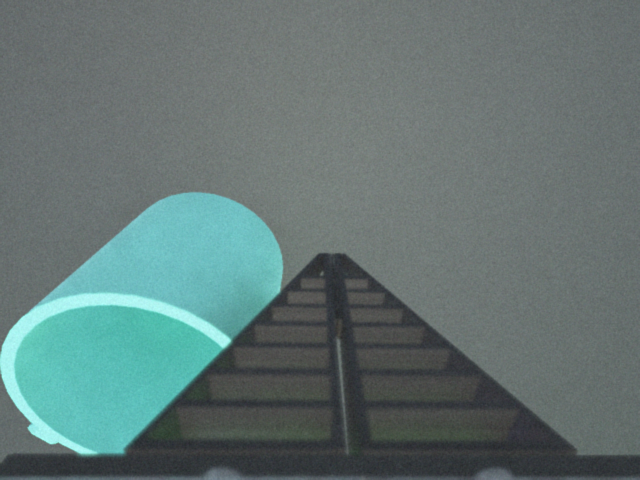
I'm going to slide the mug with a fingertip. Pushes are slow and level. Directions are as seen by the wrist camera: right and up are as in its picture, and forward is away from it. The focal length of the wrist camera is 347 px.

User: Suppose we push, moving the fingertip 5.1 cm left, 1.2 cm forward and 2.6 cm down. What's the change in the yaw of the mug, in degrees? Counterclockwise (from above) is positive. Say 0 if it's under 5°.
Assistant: 0

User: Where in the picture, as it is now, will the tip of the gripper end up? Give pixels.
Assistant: [188, 331]

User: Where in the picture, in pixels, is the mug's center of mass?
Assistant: [175, 311]

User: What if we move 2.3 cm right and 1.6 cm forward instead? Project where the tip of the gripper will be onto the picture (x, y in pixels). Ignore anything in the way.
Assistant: [393, 258]

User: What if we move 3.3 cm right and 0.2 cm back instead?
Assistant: [437, 263]

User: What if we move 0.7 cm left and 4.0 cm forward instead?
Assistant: [311, 255]

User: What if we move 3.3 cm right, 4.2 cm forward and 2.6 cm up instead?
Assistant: [402, 198]

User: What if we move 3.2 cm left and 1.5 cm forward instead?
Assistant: [241, 259]

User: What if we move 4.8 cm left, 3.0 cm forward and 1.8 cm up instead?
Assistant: [211, 213]

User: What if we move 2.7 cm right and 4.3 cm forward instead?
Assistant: [388, 255]
